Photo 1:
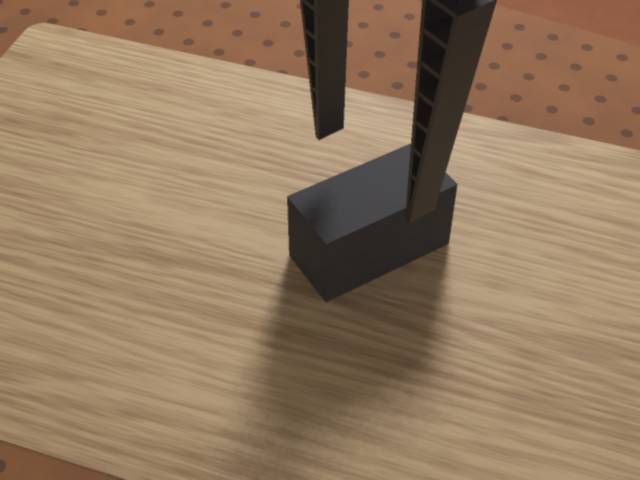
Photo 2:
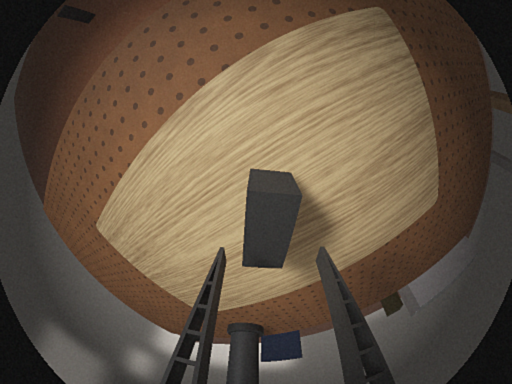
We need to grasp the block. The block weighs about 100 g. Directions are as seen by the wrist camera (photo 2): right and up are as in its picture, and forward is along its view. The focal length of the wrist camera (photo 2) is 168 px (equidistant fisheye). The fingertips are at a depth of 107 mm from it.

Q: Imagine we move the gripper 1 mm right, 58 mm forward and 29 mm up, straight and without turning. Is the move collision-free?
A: No.

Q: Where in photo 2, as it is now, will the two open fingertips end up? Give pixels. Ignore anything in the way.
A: [236, 206] and [300, 206]

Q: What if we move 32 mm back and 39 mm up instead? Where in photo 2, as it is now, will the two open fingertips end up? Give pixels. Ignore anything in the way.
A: [211, 201] and [343, 201]

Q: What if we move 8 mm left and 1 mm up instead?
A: [214, 253] and [307, 254]

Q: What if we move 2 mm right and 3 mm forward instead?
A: [228, 253] and [318, 252]

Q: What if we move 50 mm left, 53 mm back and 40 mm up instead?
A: [103, 196] and [235, 200]

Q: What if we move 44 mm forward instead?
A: [233, 237] and [301, 237]

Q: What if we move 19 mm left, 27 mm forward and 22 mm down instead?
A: [211, 265] and [284, 268]

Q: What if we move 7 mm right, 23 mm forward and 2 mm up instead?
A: [238, 242] and [315, 241]
